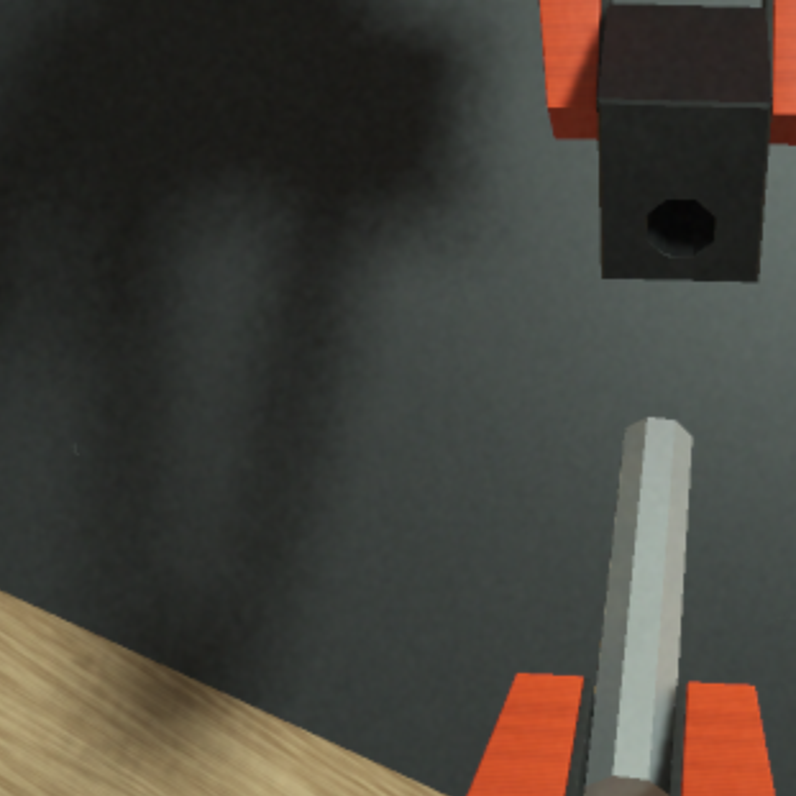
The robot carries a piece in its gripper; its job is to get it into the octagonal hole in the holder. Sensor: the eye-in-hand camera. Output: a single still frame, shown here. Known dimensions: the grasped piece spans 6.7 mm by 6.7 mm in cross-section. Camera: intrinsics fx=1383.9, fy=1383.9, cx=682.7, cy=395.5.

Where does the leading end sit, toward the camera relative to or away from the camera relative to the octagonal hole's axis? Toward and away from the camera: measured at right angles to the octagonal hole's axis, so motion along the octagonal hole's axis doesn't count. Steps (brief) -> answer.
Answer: Leading end at (657, 442), octagonal hole at (680, 228)
Gap along the axis ≈ 28.3 mm
Pushed straight in, it lands at (663, 269)
Its miss has a component of 41.0 px away from the camera
Scale that way ≈ 7.07 px/mm
Offset = 41.0 / 7.07 = 5.8 mm
=> Away
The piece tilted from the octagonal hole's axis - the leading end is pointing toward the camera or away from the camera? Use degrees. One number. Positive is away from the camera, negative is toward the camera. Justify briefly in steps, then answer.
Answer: Leading end at (657, 442)
30 mm back along its center line: (635, 690)
If it were straight, that would be at (647, 693)
The difference has a component of 2.6 px toward the camera
At about 6.95 px/mm, that's 2.6 / 6.95 = 0.4 mm
Its tail end leans asin(0.4 / 30) = 1° that way, so its leading end points away from the camera
=> 1
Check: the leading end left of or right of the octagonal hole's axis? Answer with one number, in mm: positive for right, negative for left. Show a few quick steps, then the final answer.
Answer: Leading end at (657, 442), octagonal hole at (680, 228)
Gap along the axis ≈ 28.3 mm
Pushed straight in, it lands at (663, 269)
Its miss has a component of 15.4 px left
Scale that way ≈ 8.79 px/mm
Offset = 15.4 / 8.79 = 1.8 mm
=> -1.8
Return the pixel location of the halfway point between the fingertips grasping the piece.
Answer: (634, 727)
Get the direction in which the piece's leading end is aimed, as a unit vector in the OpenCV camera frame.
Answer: [0.05, -0.67, 0.74]
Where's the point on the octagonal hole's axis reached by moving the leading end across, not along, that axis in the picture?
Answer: (676, 400)
